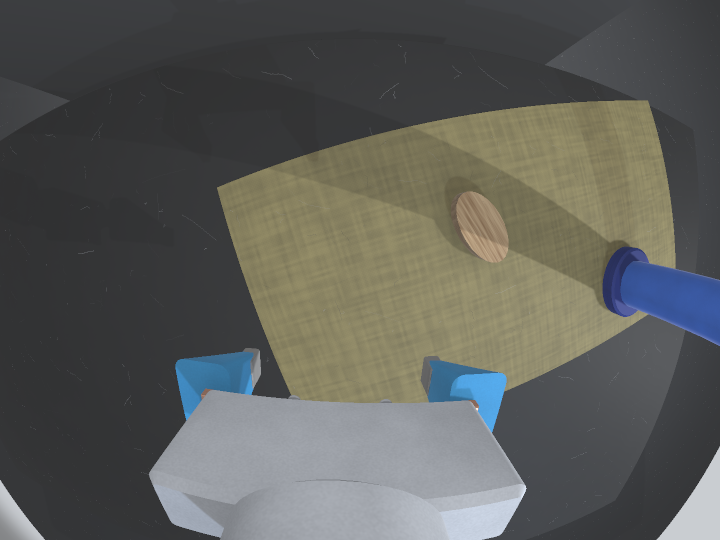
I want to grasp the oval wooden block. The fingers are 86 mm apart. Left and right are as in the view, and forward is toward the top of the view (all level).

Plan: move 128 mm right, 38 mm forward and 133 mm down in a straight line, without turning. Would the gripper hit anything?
No
